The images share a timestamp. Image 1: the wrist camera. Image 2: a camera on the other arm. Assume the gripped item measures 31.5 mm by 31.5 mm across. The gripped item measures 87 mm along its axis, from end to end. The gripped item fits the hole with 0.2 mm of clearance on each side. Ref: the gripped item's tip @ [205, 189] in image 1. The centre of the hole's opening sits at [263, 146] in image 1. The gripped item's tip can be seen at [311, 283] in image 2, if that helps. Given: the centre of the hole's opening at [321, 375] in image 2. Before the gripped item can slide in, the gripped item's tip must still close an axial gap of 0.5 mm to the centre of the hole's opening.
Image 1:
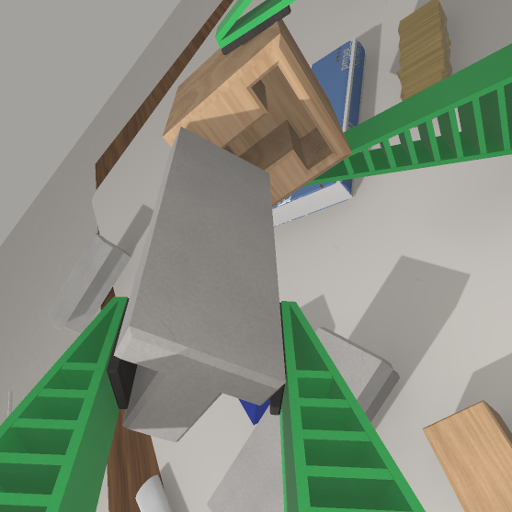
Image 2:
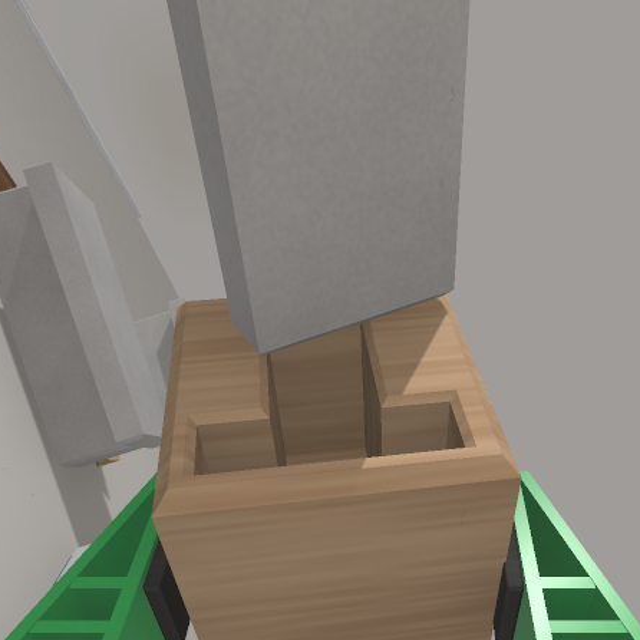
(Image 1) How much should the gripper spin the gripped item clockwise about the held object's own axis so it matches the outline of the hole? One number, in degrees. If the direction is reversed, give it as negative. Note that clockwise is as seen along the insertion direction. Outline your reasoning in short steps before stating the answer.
Across its leading end, its midline runs from [165, 169] to [242, 207]
Matched to the hole, that would run from [176, 156] to [231, 219]
So it's rolled about 24° counterclockwise
Final answer: +24
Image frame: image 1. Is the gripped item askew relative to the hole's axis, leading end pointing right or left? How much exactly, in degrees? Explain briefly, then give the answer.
Leading end at [205, 189]
50 mm back along its center line: [192, 284]
If it were straight, that would be at [194, 281]
The difference has a component of 1.7 px left
At about 3.83 px/mm, that's 1.7 / 3.83 = 0.4 mm
Its rear end leans asin(0.4 / 50) = 0° that way
Final answer: 0 degrees
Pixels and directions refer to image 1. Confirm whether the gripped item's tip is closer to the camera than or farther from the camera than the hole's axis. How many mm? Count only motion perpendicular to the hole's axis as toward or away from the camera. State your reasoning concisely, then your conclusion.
Image 1: leading end at [205, 189], hole at [263, 146]
Image 2: leading end at [311, 283], hole at [321, 375]
Let g be the gap along the axis, d the offset away from image 1's camera, and s the offset to the right in image 1
s ≈ -18.8 mm
In image 1 it looks 10.7 mm out along the axis: 0.38 g + 0.91 d + 0.15 s = 10.7
In image 2 it looks 14.0 mm out along the axis: 0.82 g + 0.35 d - 0.45 s = 14.0
Solving: g = 0.5 mm, d = 14.6 mm
Final answer: 14.6 mm farther
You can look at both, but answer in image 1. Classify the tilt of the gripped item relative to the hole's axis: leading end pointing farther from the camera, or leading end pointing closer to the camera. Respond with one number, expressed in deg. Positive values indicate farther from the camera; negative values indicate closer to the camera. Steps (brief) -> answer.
If it were straight, the gripped item would be seen about 27° from end-on
It's seen about 29° from end-on
Its rear end leans 29 - 27 = 2° farther from the camera, so its leading end points closer to the camera
Final answer: -2
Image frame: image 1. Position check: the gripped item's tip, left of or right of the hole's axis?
Left
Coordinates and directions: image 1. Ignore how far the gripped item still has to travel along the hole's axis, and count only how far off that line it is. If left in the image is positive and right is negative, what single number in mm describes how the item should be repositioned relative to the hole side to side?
-18.8 mm
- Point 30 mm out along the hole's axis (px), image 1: [267, 192]
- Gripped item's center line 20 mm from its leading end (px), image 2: [296, 141]
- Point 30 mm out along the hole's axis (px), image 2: [297, 122]
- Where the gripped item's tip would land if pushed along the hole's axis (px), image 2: [311, 286]
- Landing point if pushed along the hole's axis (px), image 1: [205, 188]
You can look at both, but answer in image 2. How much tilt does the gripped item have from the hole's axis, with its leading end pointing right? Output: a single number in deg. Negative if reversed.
+1
